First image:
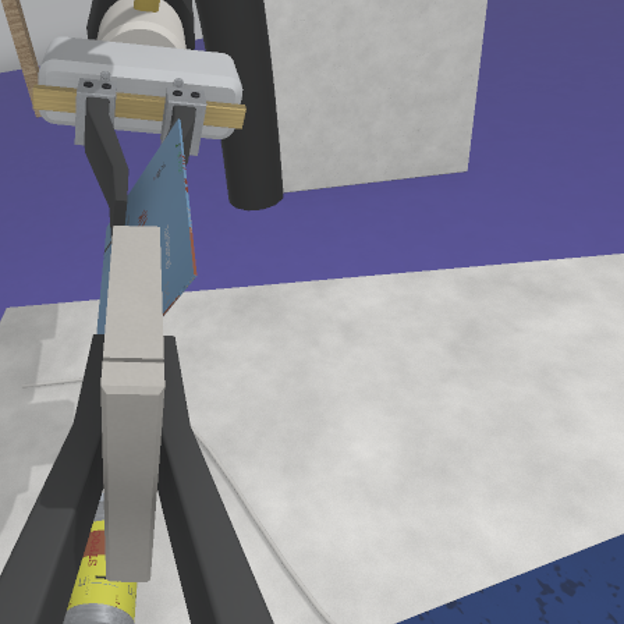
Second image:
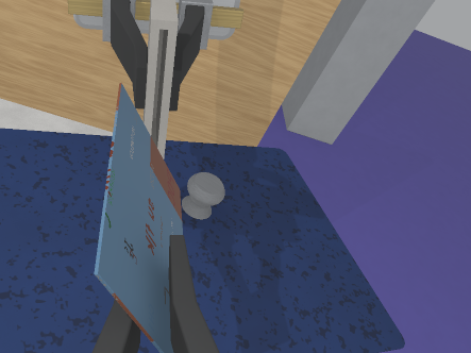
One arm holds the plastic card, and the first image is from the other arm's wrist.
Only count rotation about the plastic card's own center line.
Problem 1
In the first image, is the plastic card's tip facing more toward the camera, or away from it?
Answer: Toward
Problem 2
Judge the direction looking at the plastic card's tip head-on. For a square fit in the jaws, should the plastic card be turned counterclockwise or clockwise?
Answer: Counterclockwise
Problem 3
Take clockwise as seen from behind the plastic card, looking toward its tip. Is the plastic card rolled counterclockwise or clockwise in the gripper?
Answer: Counterclockwise
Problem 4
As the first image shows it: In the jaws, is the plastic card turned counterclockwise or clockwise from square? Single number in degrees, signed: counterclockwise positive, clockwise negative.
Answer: -24
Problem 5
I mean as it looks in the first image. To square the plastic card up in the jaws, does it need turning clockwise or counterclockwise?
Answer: Counterclockwise
